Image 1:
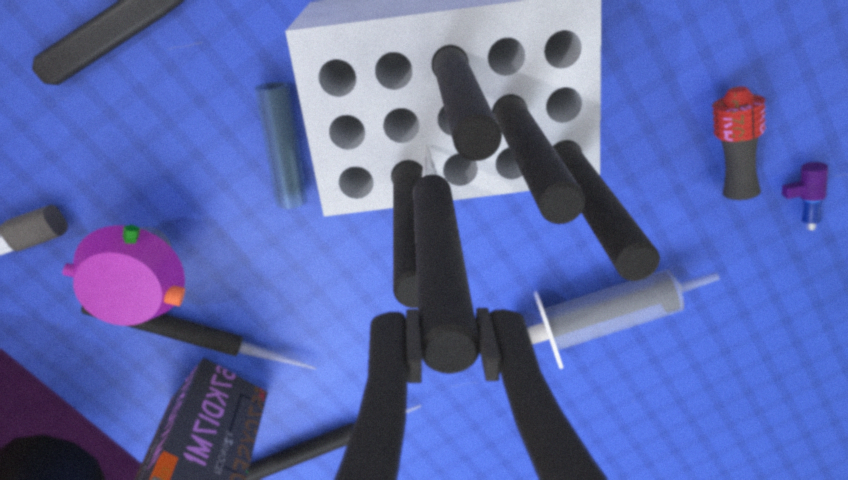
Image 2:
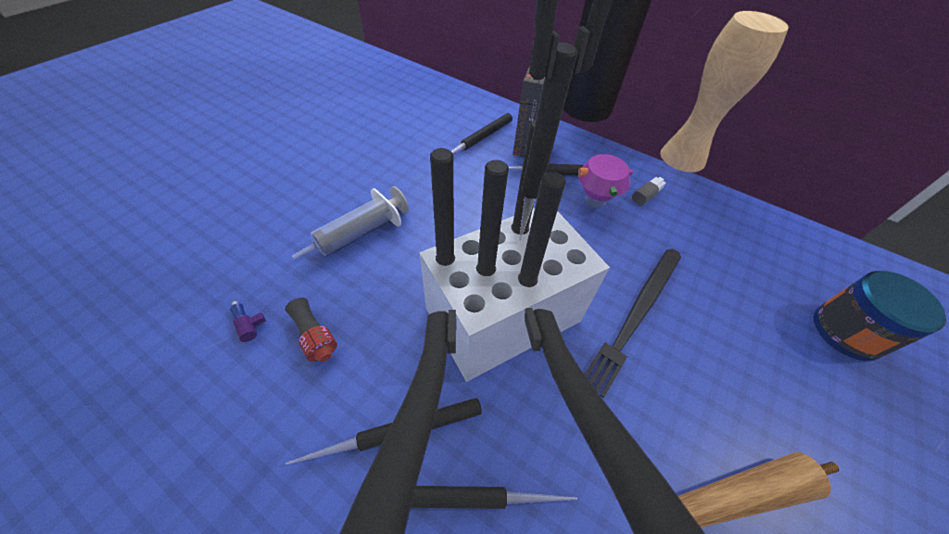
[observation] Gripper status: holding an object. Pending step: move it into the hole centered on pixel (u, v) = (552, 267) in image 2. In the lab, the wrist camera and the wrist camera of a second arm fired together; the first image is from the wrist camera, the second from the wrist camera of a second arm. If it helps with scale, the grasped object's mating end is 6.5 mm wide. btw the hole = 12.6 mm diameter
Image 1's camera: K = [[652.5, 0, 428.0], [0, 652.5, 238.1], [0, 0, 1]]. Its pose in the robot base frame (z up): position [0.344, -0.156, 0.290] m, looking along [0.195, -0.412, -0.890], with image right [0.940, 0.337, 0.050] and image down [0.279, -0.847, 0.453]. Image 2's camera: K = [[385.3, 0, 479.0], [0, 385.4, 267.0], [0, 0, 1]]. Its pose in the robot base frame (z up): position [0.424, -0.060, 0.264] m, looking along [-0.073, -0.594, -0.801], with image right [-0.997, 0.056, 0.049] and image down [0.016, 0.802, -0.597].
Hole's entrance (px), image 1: (393, 71)
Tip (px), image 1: (426, 146)
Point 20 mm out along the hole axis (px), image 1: (393, 85)
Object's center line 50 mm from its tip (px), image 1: (433, 202)
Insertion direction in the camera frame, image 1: [-0.05, -0.45, 0.89]
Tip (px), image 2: (519, 240)
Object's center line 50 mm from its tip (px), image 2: (533, 182)
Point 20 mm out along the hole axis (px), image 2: (559, 247)
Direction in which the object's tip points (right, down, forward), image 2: [-0.07, 0.59, 0.81]
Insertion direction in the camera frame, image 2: [-0.05, 0.60, 0.80]
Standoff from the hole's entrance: 2 mm
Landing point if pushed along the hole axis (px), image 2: (519, 242)
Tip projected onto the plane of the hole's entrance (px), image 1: (426, 144)
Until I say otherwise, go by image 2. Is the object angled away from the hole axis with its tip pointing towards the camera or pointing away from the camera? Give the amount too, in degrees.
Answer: Away, 0.3 degrees
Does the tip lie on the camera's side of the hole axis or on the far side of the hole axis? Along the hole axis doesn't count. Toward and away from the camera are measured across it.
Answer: Far side
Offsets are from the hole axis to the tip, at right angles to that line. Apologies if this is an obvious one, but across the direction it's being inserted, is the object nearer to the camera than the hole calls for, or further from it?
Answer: further
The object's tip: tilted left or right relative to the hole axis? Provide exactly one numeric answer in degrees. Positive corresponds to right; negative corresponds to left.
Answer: -1.1
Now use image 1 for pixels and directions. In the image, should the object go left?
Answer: Yes
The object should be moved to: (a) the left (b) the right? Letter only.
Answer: a
